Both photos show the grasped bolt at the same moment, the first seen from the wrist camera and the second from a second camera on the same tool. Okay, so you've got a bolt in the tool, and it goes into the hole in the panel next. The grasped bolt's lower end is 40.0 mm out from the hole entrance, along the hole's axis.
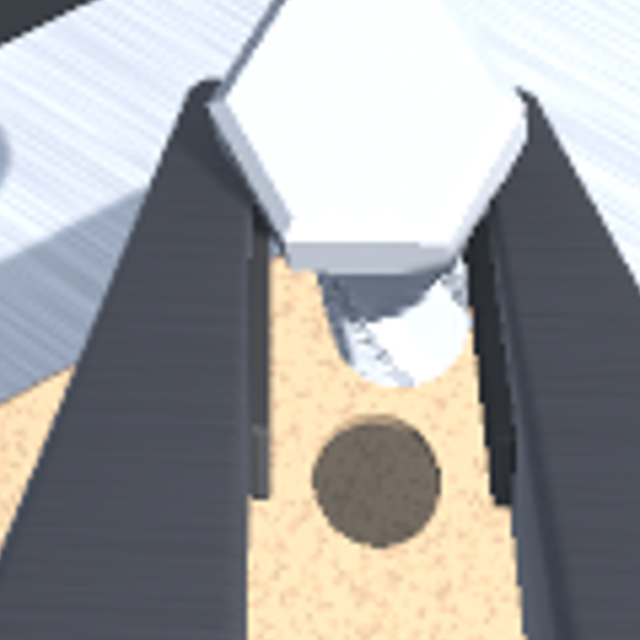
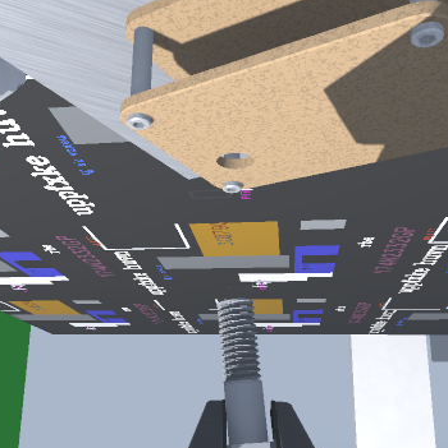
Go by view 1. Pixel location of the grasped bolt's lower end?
(399, 316)

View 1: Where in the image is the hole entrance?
(376, 479)

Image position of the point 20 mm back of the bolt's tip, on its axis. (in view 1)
(383, 224)

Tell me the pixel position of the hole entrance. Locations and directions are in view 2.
(235, 161)

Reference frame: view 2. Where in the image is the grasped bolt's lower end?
(235, 302)

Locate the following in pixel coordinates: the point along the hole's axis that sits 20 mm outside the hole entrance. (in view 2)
(235, 228)

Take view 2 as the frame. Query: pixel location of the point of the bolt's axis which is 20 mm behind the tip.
(242, 379)

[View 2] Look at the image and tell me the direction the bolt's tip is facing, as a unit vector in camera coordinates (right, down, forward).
[-0.07, -0.95, 0.31]

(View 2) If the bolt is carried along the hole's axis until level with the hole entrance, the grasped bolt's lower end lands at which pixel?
(235, 163)

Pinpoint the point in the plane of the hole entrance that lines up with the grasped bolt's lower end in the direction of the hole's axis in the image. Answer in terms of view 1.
(375, 461)

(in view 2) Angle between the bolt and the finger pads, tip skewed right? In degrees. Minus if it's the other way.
-6

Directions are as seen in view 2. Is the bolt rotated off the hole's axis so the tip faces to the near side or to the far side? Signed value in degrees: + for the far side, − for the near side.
0

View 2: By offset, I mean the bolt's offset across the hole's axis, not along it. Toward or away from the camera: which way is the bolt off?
Away from the camera

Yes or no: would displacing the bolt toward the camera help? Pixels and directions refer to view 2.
Yes

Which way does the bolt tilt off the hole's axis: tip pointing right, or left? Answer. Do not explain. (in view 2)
left

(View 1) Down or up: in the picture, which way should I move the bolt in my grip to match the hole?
down

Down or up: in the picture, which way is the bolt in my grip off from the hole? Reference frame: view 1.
up

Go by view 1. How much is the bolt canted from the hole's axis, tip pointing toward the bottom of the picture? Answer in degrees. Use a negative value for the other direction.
0
